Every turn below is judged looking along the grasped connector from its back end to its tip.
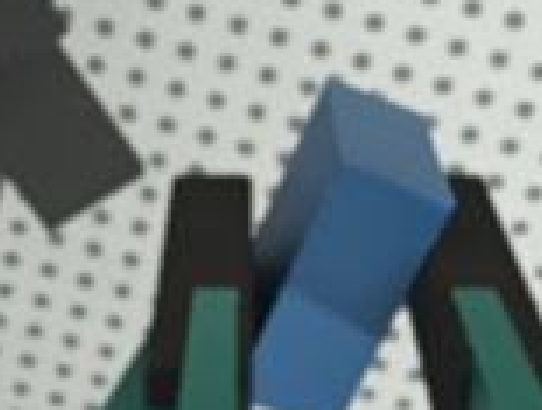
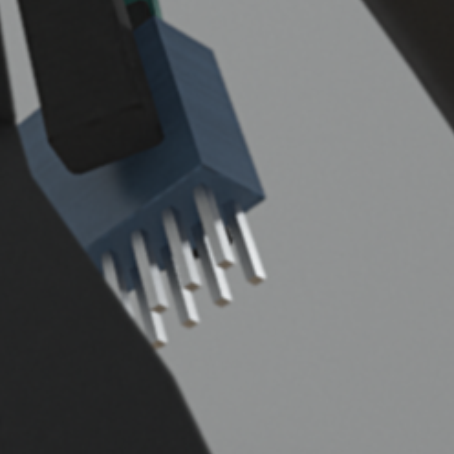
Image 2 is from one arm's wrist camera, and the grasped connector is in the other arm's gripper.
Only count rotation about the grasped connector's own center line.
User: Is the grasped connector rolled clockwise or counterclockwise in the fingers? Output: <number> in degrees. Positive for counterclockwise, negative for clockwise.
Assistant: -22

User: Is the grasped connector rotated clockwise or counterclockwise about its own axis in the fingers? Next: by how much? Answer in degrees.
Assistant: 22 degrees clockwise
